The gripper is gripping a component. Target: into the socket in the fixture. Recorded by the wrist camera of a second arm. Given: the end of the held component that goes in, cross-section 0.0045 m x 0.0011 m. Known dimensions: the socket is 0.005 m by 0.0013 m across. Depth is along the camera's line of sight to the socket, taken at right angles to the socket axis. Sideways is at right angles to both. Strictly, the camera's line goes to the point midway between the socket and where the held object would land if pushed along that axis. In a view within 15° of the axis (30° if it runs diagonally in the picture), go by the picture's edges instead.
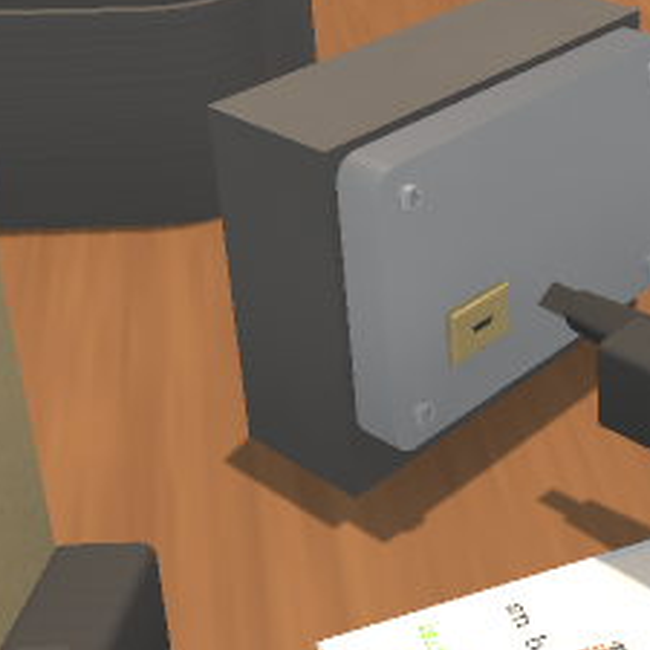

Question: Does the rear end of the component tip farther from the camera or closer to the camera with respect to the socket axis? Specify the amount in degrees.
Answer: 1° farther
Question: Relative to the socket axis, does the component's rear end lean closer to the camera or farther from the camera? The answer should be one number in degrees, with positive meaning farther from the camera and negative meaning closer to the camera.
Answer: 1
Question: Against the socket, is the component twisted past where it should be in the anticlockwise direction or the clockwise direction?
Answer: anticlockwise
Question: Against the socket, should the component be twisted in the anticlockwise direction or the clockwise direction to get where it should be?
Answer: clockwise
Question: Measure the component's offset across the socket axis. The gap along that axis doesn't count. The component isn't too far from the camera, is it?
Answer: No, it isn't.
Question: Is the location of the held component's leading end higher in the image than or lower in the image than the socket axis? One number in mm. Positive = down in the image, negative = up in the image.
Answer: -7.9
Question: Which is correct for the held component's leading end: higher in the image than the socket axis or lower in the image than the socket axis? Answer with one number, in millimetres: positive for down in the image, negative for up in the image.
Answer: -7.9
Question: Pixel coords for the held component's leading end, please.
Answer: [546, 294]
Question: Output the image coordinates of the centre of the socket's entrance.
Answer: [482, 324]
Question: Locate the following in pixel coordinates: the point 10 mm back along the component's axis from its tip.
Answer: [598, 319]
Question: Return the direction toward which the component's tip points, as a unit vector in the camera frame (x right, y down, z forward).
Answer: [-0.78, -0.30, 0.55]
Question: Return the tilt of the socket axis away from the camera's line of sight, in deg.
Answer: 54
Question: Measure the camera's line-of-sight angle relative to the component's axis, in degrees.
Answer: 57
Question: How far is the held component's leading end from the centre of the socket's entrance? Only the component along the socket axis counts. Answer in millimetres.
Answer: 10.7 mm
